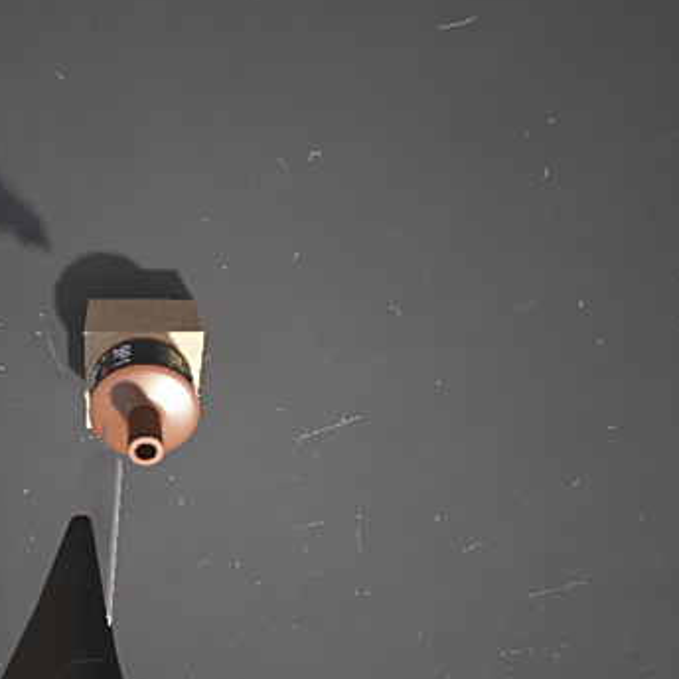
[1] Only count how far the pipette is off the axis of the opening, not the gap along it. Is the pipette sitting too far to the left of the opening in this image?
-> Yes

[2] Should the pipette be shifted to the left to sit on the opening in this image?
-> No

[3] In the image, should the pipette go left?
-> No

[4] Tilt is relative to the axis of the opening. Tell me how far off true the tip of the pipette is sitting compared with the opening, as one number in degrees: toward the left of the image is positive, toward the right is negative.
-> -2.7°

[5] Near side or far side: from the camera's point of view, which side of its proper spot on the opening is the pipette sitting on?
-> Near side

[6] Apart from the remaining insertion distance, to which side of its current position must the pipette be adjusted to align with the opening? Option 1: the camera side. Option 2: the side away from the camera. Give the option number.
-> 2

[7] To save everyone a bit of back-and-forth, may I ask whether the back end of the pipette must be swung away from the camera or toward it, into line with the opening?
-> Toward

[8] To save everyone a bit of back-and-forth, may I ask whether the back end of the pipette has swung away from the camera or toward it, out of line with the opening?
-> Away

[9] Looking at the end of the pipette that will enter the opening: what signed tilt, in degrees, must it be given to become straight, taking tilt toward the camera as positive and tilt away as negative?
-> -2.2°
